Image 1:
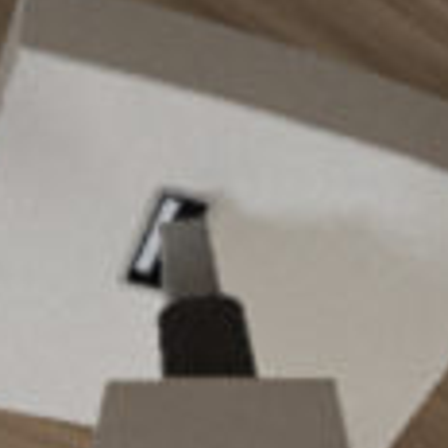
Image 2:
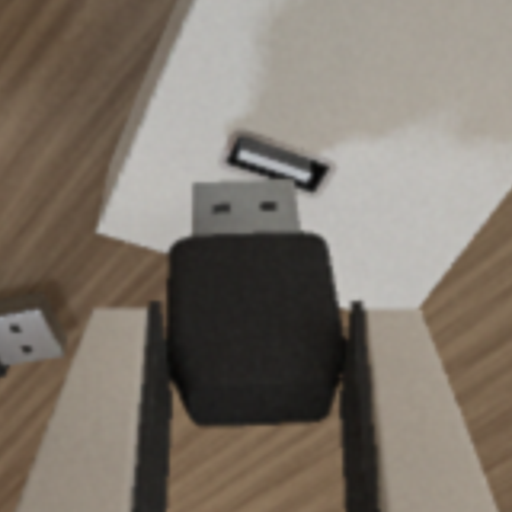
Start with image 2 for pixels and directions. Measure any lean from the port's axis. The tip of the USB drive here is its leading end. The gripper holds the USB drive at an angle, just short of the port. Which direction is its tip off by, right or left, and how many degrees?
Left, 4 degrees
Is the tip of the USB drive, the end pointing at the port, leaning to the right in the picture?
No
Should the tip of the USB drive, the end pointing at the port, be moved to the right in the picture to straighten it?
Yes
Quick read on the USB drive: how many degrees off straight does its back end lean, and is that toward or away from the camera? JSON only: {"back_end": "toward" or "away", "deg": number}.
{"back_end": "toward", "deg": 4}
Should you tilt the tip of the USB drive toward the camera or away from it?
toward
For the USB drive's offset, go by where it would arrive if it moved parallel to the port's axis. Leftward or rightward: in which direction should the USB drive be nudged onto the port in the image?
Rightward
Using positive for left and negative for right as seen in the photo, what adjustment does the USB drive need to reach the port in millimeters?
-4.2 mm
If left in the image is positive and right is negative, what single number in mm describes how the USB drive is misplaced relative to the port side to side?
+4.2 mm
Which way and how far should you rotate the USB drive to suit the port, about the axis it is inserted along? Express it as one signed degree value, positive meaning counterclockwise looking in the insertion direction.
-23°
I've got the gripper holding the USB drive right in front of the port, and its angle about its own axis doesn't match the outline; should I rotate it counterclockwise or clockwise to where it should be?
Rotate it 23° clockwise.
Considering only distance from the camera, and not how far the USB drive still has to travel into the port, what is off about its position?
It is too close to the camera
